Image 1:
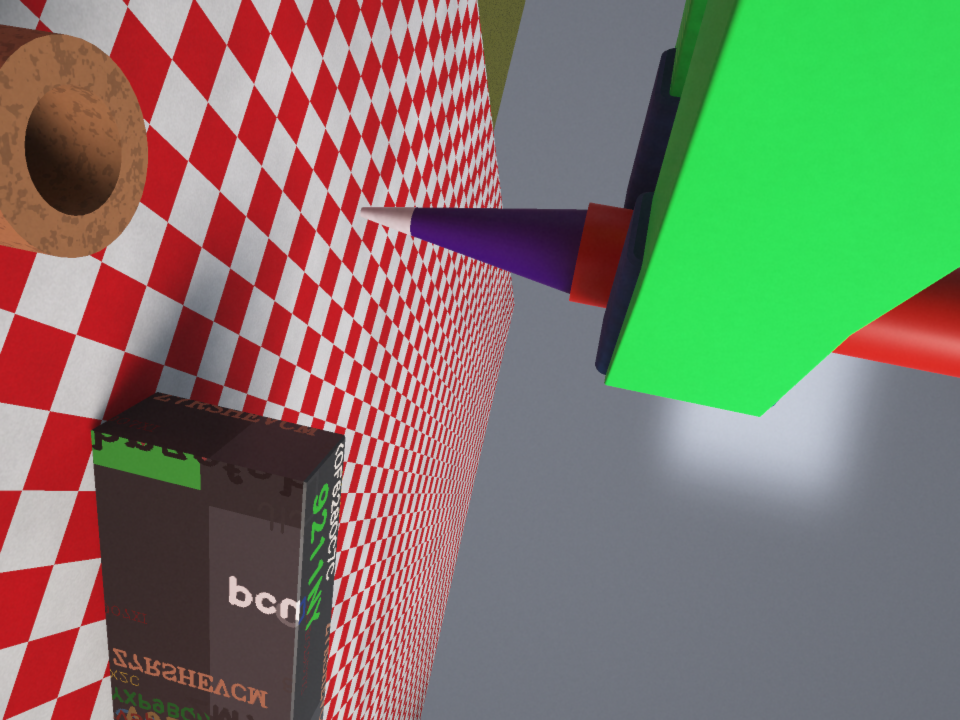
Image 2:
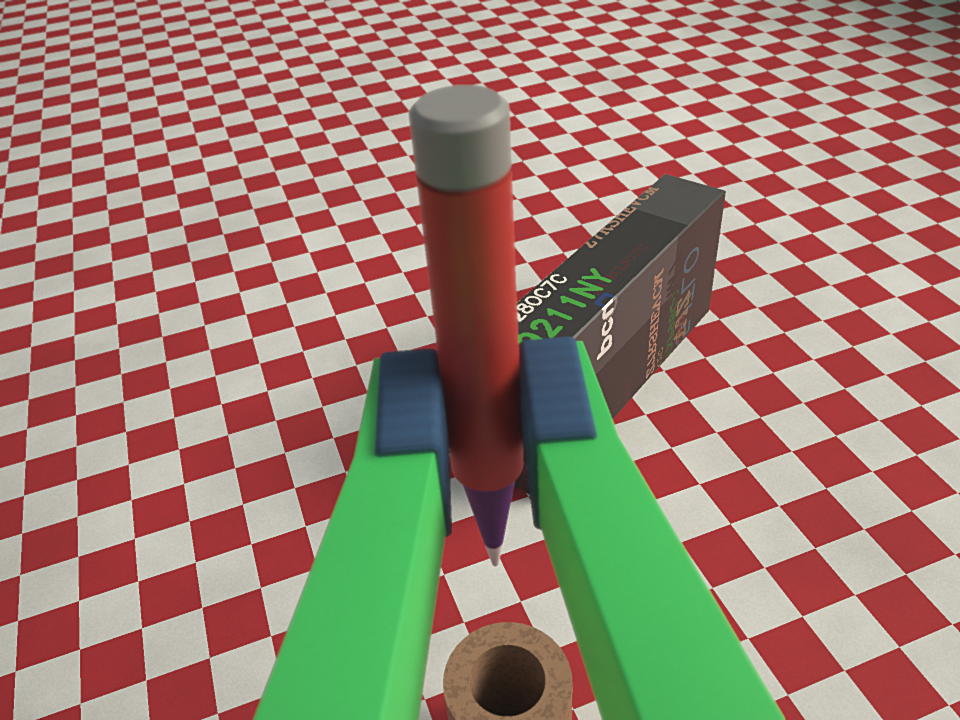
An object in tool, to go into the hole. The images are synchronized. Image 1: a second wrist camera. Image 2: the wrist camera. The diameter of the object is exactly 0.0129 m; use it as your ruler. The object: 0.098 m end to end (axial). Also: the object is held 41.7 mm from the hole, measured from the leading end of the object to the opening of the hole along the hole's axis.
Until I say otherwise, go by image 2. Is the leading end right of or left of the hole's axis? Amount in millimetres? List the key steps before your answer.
Leading end at [495, 563], hole at [507, 679]
Gap along the axis ≈ 41.7 mm
Pushed straight in, it lands at [504, 670]
Its miss has a component of 2.0 px left
Scale that way ≈ 4.3 px/mm
Offset = 2.0 / 4.3 = 0.5 mm
Final answer: 0.5 mm left

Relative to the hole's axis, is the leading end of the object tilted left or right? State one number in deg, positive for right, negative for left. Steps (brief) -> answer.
Leading end at [495, 563]
50 mm back along its center line: [480, 380]
If it were straight, that would be at [479, 380]
The difference has a component of 1.0 px right
At about 6.12 px/mm, that's 1.0 / 6.12 = 0.2 mm
Its back end leans asin(0.2 / 50) = 0° that way
Final answer: 0

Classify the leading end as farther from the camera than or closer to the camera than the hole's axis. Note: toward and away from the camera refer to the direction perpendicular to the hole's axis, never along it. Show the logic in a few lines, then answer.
Image 2: leading end at [495, 563], hole at [507, 679]
Image 1: leading end at [361, 211], hole at [77, 152]
Let g be the gap along the axis, d the offset away from image 2's camera, and s the offset to the right in image 2
s ≈ -0.5 mm
In image 2 it looks 21.9 mm out along the axis: 0.48 g + 0.88 d = 21.9
In image 1 it looks 33.0 mm out along the axis: 0.76 g + 0.5 d - 0.41 s = 33.0
Solving: g = 41.8 mm, d = 2.1 mm
Final answer: Farther

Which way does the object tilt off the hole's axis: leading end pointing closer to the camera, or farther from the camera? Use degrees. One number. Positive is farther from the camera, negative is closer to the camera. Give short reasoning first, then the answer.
Leading end at [495, 563]
50 mm back along its center line: [480, 380]
If it were straight, that would be at [479, 380]
The difference has a component of 0.0 px farther from the camera
At about 4.1 px/mm, that's 0.0 / 4.1 = 0.0 mm
Its back end leans asin(0.0 / 50) = 0° that way
Final answer: 0
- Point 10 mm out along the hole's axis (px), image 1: [141, 164]
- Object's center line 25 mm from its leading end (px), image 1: [542, 245]
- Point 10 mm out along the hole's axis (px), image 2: [505, 656]
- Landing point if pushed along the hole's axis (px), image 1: [87, 161]
